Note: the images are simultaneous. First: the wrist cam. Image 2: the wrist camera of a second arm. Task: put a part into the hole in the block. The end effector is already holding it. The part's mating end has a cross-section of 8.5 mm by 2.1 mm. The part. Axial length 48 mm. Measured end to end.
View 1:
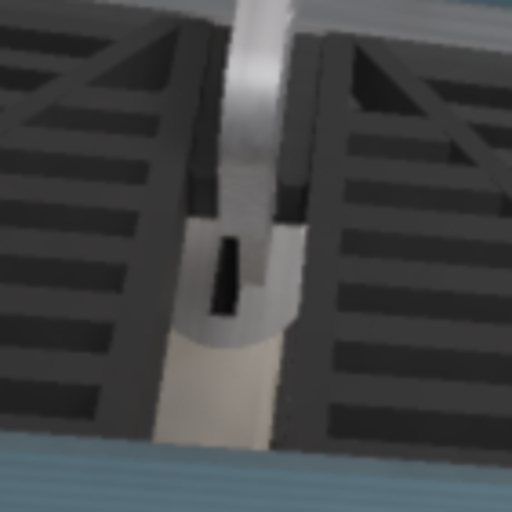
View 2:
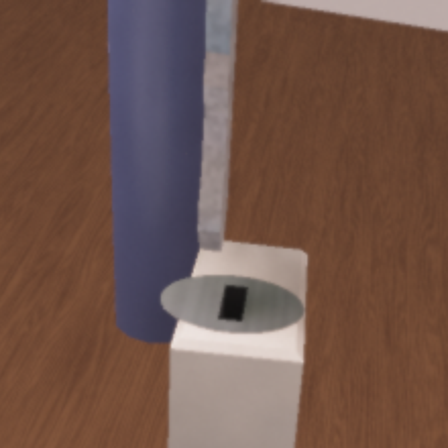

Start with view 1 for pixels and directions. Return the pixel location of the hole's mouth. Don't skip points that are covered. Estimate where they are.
(229, 269)
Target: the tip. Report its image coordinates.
(258, 250)
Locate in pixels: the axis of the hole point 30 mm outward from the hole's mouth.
(228, 128)
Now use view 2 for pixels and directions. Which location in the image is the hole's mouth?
(233, 303)
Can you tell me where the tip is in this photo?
(211, 246)
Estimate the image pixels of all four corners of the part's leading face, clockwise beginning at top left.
(202, 240), (223, 242), (221, 252), (199, 249)
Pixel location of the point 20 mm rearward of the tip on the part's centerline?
(221, 25)
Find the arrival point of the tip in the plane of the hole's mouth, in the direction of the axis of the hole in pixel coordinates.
(209, 300)
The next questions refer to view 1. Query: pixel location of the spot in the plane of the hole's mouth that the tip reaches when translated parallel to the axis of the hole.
(257, 272)
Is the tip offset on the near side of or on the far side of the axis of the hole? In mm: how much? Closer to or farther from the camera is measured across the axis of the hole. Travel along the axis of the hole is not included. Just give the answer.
Near side, 0.3 mm
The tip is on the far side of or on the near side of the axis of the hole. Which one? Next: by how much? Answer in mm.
Near side, 0.3 mm
